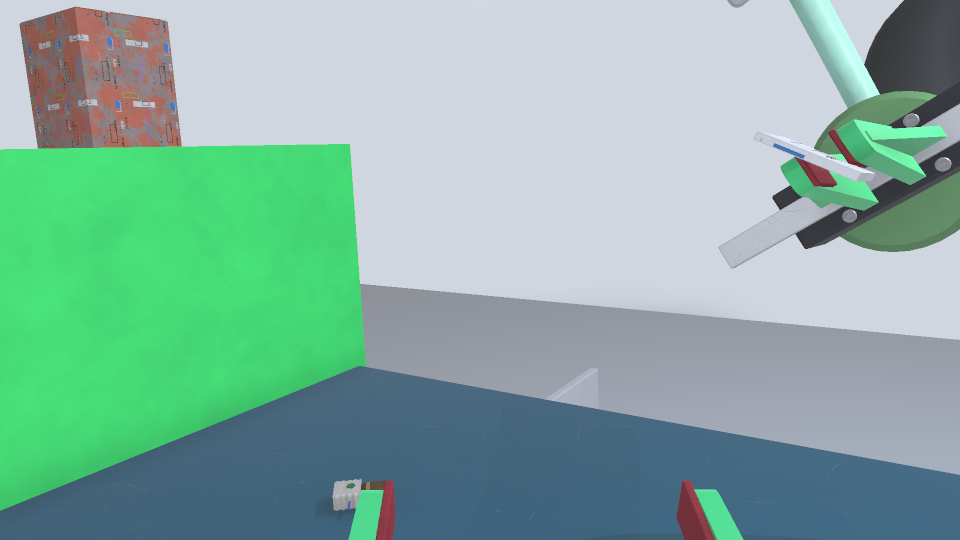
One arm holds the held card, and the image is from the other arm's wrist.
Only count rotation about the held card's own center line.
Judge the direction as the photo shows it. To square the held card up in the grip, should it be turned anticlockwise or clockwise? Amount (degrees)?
clockwise, 32 deg

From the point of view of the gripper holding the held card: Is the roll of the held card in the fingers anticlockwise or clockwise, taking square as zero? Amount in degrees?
clockwise, 32 deg
